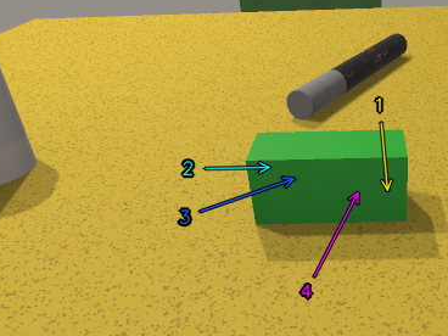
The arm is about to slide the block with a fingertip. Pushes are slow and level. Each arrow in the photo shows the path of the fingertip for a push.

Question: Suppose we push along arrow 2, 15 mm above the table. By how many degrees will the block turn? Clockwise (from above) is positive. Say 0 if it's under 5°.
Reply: 0
